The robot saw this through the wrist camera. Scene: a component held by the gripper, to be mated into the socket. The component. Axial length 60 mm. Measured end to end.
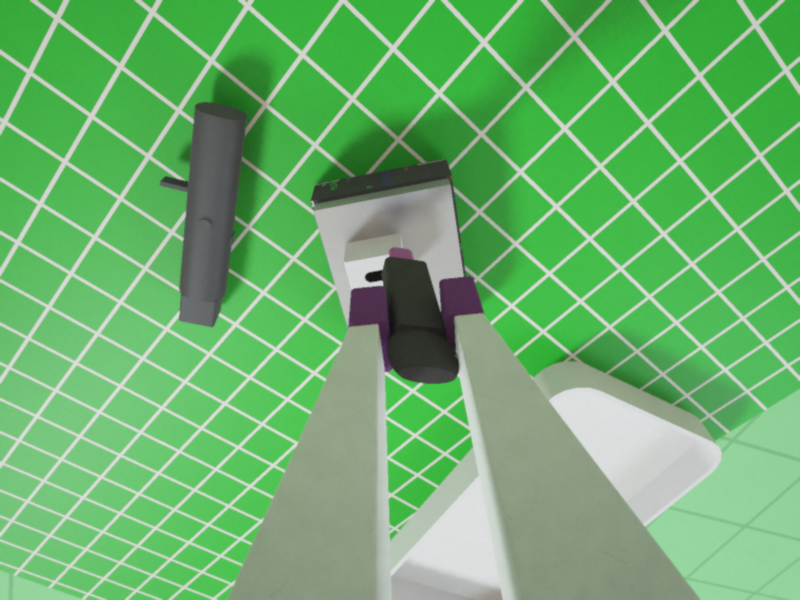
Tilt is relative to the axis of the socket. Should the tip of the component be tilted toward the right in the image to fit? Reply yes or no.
yes
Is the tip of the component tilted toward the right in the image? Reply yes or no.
no
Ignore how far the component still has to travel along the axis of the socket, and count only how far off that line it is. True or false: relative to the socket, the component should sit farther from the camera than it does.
True
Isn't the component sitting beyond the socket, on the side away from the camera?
No
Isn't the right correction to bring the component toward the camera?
No
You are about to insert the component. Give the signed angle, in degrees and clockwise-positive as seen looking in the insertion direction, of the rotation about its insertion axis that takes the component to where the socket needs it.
-22°
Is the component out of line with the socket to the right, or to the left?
right
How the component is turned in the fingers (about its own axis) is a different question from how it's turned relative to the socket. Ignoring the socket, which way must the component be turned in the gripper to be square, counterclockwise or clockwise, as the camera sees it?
It must be turned counterclockwise in the gripper.
